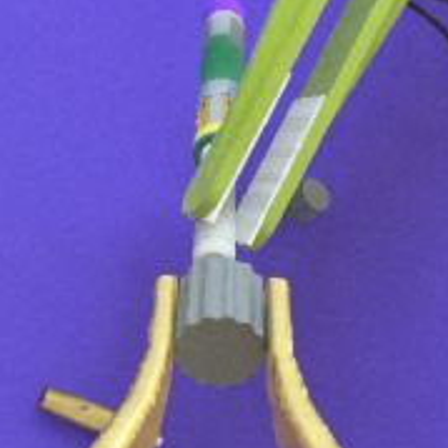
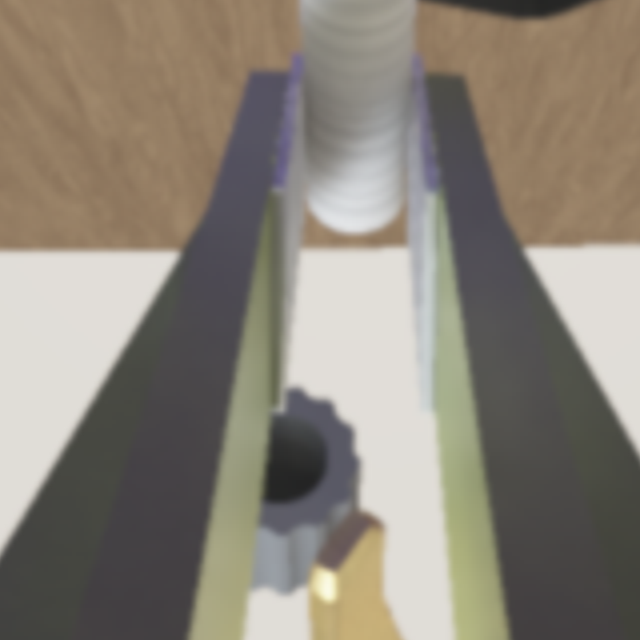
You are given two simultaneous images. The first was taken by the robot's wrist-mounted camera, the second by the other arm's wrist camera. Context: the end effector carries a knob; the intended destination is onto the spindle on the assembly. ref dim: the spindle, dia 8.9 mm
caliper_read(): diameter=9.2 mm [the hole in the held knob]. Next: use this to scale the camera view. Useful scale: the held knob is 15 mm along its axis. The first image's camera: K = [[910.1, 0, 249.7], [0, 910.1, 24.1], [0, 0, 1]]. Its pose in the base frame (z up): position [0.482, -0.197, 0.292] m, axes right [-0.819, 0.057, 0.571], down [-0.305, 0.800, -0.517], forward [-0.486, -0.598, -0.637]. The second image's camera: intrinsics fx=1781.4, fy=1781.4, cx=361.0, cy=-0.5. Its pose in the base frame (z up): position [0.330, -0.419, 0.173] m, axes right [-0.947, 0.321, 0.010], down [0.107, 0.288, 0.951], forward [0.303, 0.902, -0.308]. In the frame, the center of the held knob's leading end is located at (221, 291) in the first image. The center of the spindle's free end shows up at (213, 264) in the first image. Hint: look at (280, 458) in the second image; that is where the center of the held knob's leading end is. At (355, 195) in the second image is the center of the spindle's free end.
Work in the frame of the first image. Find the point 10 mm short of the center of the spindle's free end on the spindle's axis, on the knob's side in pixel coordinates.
(212, 297)
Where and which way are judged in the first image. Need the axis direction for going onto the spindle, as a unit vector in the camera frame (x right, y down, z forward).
[-0.01, -0.41, 0.91]
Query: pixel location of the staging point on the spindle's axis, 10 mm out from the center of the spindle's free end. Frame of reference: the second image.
(354, 254)
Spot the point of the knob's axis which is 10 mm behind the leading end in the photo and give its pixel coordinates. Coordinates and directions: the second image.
(283, 502)
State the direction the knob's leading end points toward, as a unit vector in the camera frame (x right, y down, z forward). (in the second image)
[0.01, -0.64, -0.77]
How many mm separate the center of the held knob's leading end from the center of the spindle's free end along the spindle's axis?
25 mm
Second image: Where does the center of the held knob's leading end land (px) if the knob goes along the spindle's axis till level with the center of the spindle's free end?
(273, 326)
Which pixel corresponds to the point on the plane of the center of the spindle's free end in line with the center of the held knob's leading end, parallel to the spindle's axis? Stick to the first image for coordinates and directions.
(224, 206)
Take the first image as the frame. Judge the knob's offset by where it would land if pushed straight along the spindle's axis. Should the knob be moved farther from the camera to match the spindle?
Yes
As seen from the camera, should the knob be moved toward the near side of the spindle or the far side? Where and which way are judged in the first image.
far
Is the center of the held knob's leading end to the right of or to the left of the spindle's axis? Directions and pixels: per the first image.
Right
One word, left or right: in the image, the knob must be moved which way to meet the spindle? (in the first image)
left
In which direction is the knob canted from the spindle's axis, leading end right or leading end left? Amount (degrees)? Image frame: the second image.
0°
